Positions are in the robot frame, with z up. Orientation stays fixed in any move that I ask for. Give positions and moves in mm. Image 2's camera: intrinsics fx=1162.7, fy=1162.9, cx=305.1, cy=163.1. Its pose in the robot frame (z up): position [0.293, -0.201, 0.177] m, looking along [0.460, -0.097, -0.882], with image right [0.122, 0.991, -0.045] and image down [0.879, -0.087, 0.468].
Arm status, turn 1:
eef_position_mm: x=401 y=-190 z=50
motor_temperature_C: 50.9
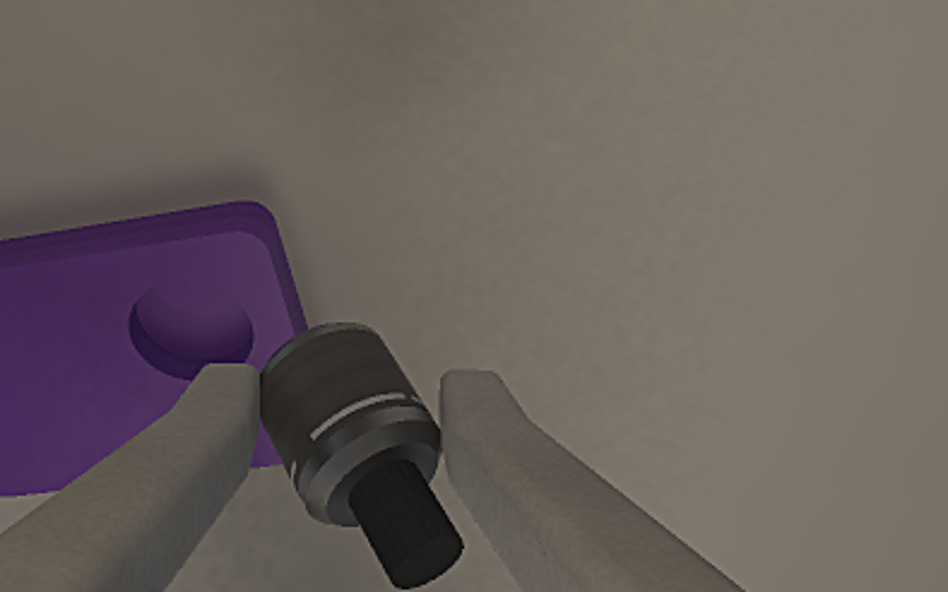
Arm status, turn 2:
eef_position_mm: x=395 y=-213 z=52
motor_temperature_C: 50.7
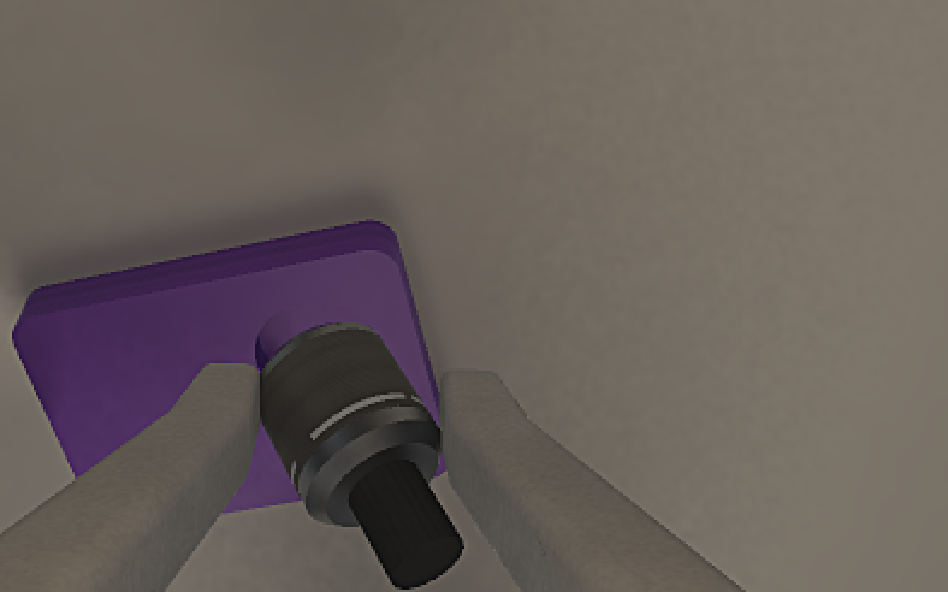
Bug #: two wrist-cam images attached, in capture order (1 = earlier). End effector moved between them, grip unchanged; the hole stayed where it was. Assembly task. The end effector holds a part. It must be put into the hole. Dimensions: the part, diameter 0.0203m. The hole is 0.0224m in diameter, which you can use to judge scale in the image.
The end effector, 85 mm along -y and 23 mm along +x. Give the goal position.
x=418 y=-298 z=52
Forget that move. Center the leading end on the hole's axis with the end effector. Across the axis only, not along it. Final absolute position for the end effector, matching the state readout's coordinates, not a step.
x=419 y=-216 z=52
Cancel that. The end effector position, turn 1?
x=401 y=-190 z=50
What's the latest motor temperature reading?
50.7 C
